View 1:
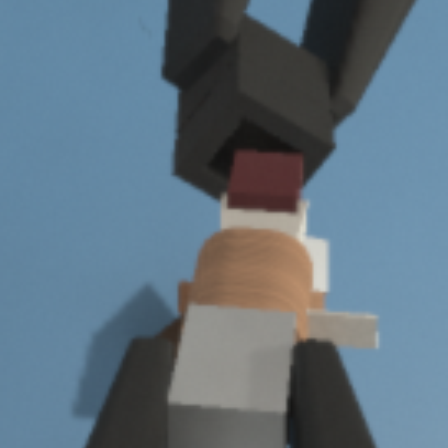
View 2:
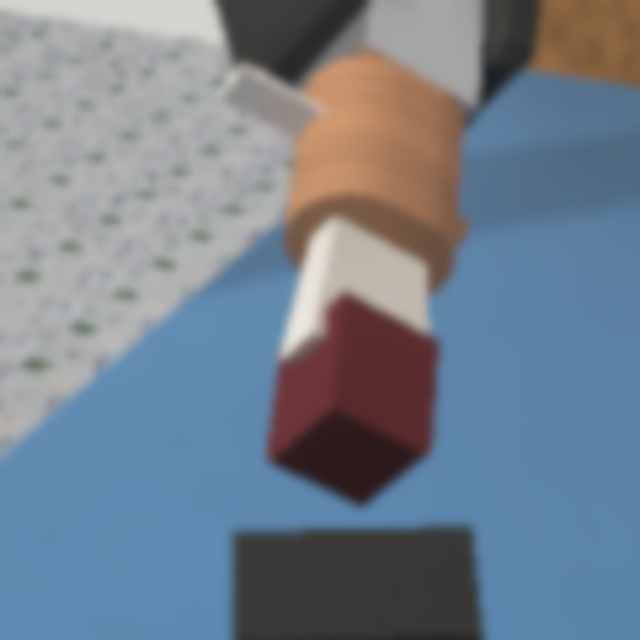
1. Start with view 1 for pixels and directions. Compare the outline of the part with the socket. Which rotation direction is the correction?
Clockwise

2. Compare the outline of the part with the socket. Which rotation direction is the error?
Counterclockwise

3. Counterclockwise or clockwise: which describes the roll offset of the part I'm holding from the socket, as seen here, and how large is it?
Counterclockwise, 33.6°.

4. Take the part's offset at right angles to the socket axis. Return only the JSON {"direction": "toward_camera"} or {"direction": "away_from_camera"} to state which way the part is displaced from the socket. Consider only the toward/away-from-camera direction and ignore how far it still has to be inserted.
{"direction": "toward_camera"}

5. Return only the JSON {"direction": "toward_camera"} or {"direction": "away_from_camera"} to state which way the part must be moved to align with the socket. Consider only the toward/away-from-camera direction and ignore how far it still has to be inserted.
{"direction": "away_from_camera"}

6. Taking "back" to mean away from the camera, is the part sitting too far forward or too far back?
too far forward

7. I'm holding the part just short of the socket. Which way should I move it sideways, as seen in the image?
Left.

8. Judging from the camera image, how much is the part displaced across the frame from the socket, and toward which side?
2.0 mm toward the right

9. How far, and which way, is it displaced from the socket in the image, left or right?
2.0 mm right

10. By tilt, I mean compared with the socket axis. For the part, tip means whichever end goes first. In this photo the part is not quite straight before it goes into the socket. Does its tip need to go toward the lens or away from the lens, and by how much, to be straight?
Toward the lens, 4.5°

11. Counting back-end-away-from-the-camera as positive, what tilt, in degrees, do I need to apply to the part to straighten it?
4.5 degrees

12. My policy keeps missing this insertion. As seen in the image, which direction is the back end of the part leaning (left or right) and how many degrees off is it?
Left, 5.6 degrees

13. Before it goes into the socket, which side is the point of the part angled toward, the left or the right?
It's angled toward the right.
